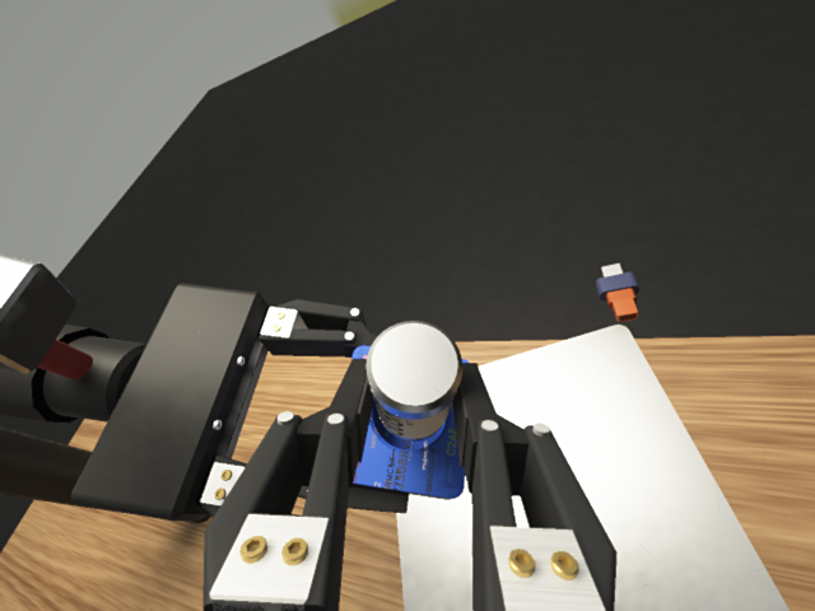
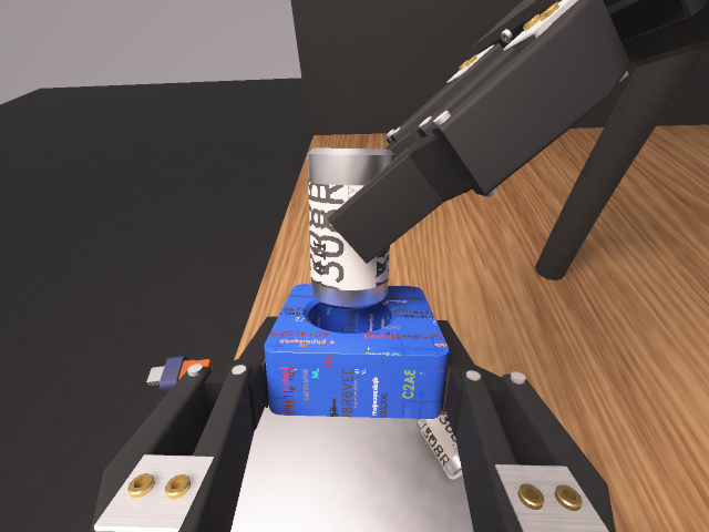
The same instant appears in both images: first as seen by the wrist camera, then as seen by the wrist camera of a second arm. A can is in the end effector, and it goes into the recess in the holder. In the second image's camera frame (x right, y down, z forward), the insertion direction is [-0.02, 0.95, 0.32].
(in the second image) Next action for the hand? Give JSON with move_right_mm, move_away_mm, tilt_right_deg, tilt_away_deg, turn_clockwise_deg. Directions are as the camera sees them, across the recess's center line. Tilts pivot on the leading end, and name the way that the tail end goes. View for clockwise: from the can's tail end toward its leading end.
{"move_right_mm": 0.4, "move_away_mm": -1.6, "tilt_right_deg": 0, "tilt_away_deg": 0, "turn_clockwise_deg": 0}
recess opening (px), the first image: [409, 409]
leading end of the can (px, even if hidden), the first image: [413, 405]
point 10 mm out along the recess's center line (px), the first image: [409, 404]
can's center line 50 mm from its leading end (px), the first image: [414, 372]
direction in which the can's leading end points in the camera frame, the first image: [0.00, 0.48, 0.88]
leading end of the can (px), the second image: [349, 294]
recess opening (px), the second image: [350, 309]
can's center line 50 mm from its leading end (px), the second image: [350, 177]
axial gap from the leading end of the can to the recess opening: 6.7 mm
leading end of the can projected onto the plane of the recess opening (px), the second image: [349, 308]
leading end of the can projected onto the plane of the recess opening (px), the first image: [412, 409]
